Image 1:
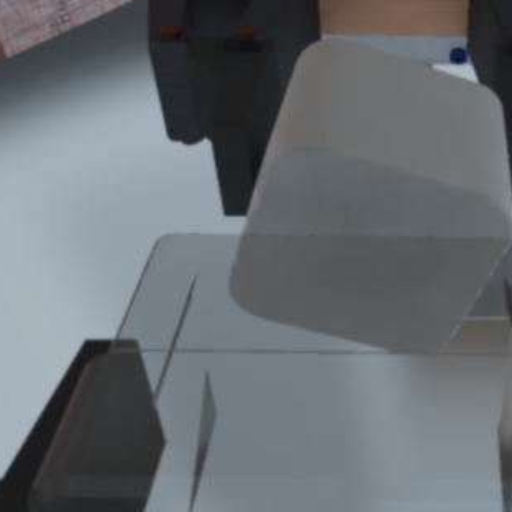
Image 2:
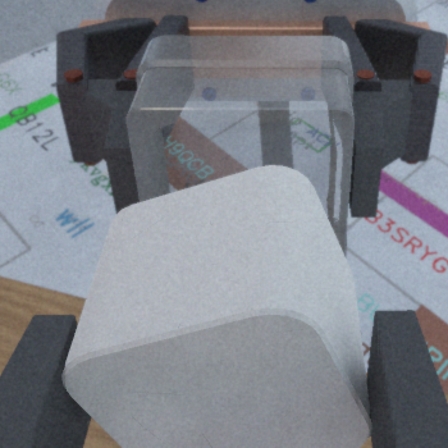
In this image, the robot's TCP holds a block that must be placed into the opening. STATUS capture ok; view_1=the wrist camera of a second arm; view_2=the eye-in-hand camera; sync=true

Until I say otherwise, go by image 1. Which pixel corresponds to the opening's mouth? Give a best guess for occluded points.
(356,362)
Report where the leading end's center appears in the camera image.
(367,263)
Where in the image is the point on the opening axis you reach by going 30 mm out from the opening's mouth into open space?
(371,210)
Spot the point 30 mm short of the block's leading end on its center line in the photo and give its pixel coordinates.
(379,145)
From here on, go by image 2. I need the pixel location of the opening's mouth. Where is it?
(244,197)
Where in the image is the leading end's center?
(237,257)
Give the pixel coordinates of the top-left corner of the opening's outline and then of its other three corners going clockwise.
(141,122), (339,122), (331,261), (163,262)
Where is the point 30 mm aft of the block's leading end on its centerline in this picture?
(226,404)
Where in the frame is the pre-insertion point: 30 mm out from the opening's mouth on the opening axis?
(235,305)
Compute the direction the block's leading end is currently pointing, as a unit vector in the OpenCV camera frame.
[-0.04, -0.56, 0.83]
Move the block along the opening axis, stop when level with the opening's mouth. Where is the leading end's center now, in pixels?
(243,188)
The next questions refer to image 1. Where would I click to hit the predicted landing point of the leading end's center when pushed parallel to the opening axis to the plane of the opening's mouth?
(355,374)
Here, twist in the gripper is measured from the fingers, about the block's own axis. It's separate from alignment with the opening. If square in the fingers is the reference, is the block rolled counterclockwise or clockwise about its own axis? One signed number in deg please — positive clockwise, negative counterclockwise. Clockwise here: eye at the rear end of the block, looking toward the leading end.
-20
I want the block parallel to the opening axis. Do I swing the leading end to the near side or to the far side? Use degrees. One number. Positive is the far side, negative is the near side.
-1
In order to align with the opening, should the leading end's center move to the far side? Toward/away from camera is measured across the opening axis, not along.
no
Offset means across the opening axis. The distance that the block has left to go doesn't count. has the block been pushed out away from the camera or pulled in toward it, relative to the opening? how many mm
pushed out away from the camera, 3 mm
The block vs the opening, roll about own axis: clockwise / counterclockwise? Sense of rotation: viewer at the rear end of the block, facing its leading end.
counterclockwise
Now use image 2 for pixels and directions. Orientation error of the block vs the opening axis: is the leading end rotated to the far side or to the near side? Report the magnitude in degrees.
near side, 1 degree
